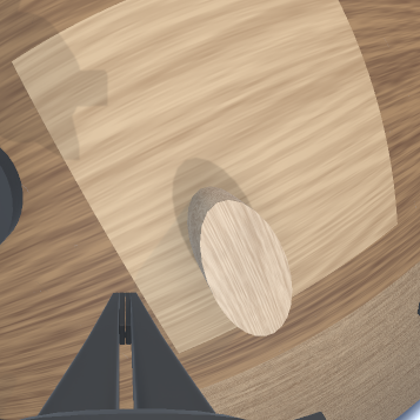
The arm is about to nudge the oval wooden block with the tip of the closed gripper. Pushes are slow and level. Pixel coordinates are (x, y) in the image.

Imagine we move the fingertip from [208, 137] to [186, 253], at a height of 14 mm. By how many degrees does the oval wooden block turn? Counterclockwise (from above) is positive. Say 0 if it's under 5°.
30
